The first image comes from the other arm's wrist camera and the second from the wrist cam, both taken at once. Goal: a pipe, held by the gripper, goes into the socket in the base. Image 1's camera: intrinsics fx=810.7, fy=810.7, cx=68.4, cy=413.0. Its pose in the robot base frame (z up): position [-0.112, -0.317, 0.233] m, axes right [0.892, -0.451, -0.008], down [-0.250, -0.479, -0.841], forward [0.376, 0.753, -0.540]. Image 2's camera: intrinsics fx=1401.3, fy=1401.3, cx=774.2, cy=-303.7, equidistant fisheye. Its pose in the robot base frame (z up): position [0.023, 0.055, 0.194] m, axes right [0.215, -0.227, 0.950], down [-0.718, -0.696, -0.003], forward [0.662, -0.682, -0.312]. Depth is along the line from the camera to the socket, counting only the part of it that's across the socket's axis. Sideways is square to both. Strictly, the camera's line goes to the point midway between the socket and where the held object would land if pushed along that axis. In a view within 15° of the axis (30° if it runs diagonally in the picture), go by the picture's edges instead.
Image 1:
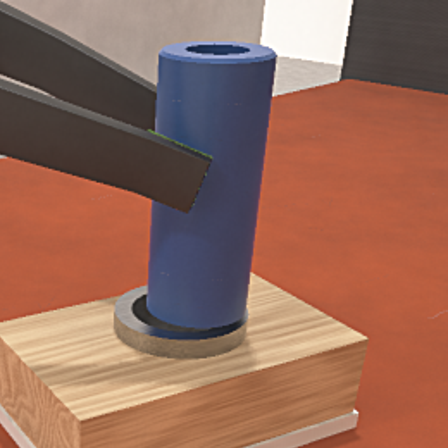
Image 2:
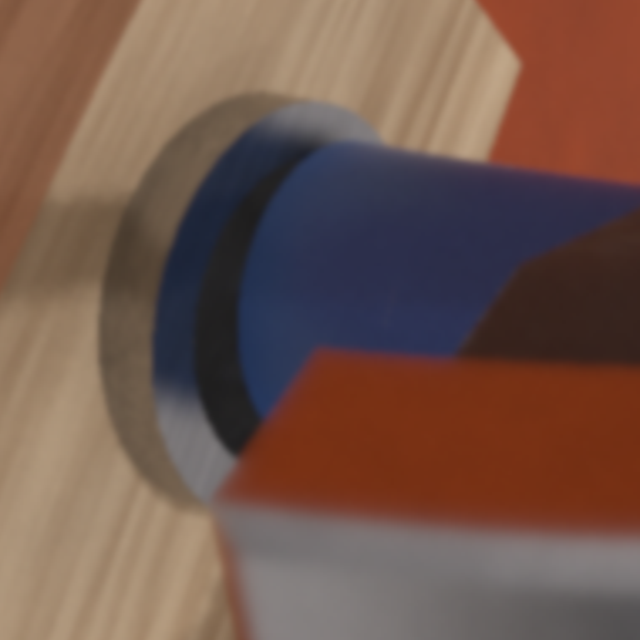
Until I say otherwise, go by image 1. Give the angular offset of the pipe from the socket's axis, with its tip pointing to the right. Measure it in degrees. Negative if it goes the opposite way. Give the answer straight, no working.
0.0
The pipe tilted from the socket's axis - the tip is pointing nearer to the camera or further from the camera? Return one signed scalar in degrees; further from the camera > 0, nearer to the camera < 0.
0.0
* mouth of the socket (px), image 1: (180, 309)
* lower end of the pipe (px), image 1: (196, 305)
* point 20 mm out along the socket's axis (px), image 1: (184, 260)
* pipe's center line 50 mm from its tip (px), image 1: (206, 176)
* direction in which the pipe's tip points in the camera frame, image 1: [0.01, 0.84, 0.54]
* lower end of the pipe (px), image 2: (339, 295)
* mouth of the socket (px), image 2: (300, 316)
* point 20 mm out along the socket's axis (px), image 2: (446, 353)
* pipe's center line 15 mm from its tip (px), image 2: (446, 320)
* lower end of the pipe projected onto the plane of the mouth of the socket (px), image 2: (326, 292)
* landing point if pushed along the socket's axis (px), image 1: (195, 310)
